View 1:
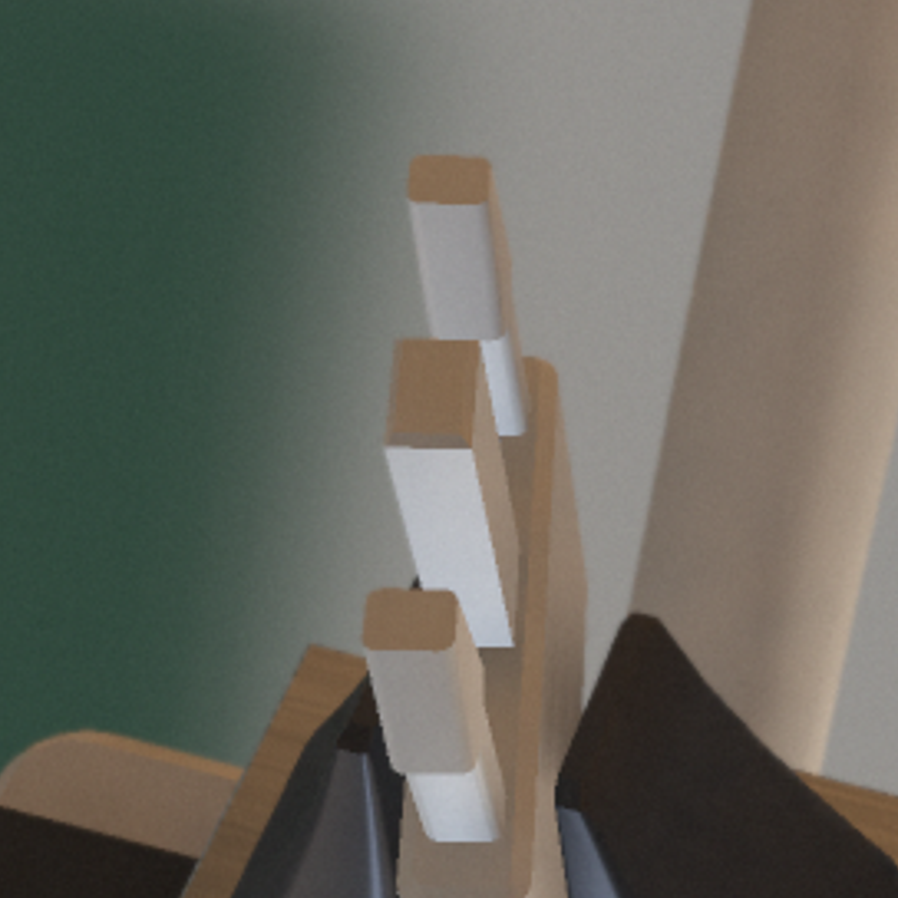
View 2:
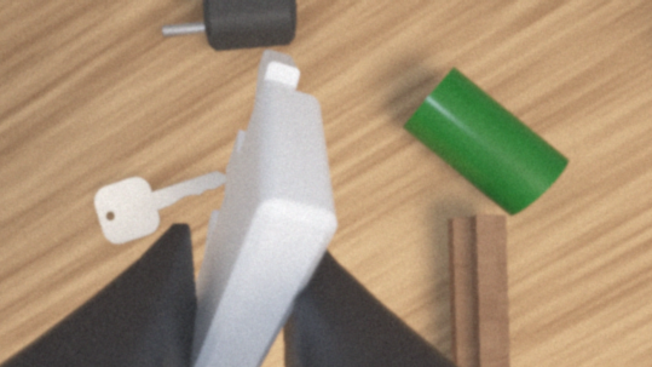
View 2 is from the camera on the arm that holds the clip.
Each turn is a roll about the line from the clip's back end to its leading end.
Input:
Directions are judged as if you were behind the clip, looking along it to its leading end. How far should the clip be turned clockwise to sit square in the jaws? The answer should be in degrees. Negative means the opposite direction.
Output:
-17

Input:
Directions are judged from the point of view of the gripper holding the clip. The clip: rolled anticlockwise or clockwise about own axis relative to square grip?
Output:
clockwise

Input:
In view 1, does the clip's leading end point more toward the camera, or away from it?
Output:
toward
